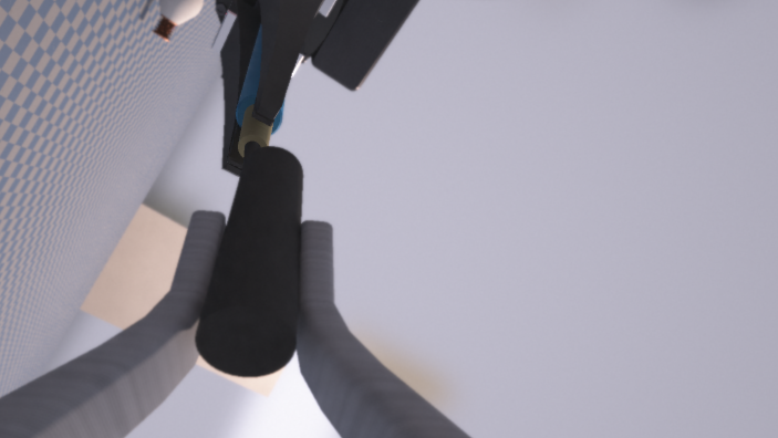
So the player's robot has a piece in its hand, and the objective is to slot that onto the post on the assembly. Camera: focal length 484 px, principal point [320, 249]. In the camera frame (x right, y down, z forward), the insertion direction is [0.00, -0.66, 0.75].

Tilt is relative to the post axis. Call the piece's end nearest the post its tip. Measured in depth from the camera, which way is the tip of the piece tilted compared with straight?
Away from the camera
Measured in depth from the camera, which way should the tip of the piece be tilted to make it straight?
Toward the camera
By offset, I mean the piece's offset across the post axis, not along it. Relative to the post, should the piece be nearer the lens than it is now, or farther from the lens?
Farther
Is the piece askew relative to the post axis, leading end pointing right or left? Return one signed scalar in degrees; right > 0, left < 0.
1
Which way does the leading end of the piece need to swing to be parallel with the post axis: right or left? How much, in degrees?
Left, 1 degree
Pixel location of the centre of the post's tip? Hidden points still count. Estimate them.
[247, 172]
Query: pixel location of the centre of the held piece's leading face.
[272, 174]
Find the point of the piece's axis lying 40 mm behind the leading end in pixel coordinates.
[252, 303]
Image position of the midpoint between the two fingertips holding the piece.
[263, 233]
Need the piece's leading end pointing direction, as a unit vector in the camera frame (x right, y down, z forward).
[-0.01, -0.57, 0.82]
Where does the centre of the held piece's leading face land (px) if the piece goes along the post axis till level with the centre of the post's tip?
[274, 164]
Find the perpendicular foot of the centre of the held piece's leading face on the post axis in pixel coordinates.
[245, 182]
